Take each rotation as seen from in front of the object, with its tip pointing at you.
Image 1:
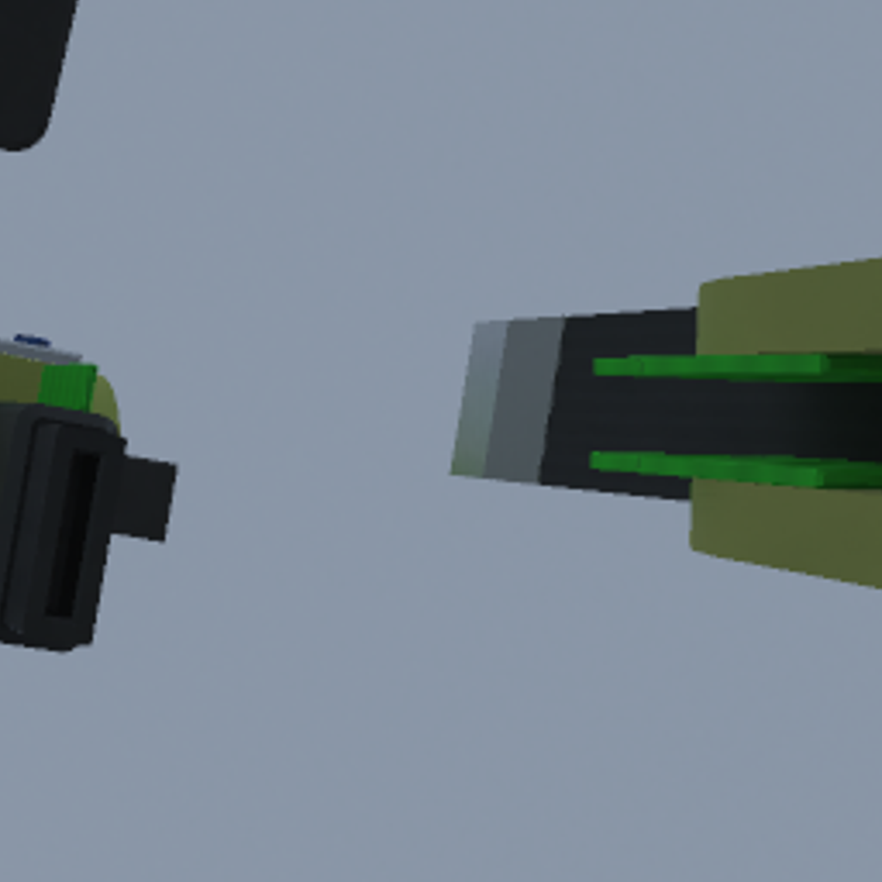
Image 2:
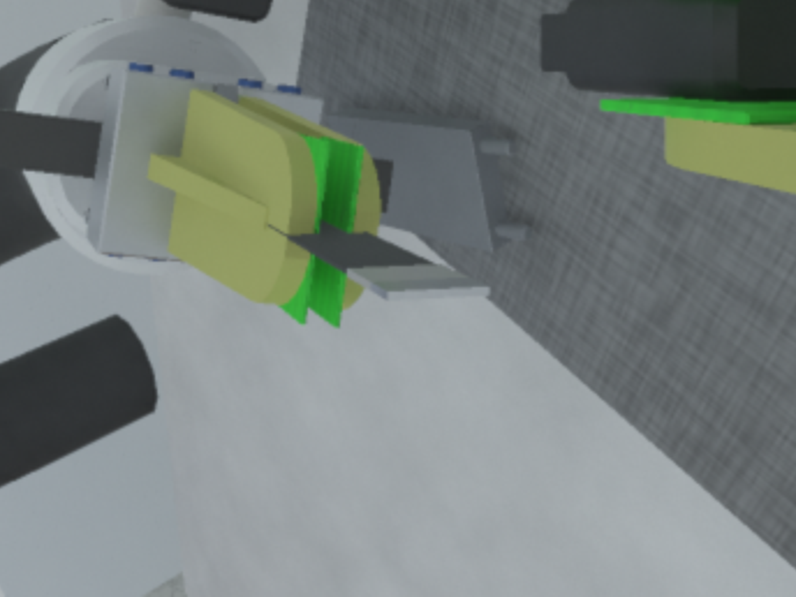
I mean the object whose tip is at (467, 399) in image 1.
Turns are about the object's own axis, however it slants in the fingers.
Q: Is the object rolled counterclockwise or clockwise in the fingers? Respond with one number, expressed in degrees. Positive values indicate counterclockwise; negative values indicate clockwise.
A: 8
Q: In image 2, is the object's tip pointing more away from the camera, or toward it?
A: Toward
